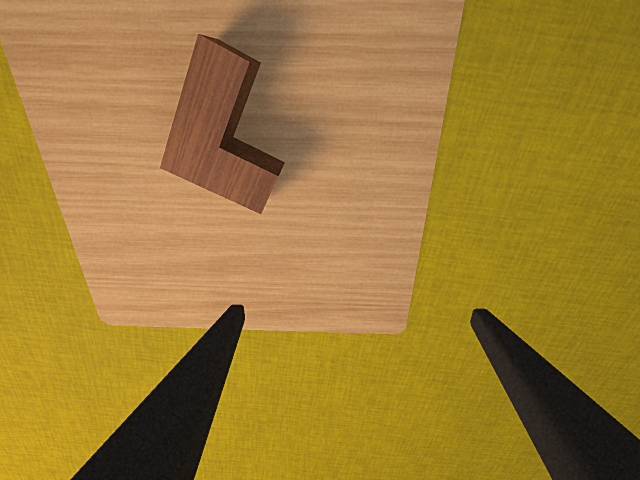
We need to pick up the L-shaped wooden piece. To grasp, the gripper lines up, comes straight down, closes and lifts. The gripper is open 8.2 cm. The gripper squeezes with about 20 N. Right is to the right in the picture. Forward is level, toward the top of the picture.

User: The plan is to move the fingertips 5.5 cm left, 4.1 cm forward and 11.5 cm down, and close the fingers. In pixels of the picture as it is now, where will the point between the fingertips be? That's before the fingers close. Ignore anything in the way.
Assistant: (256, 137)

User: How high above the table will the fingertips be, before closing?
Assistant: 0.8 cm

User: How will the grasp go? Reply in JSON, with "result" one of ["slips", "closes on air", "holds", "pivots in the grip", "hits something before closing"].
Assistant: {"result": "hits something before closing"}

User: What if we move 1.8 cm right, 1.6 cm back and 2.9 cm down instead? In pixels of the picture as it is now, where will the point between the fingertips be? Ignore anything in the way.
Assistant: (391, 302)

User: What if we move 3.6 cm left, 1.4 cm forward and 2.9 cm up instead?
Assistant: (233, 342)
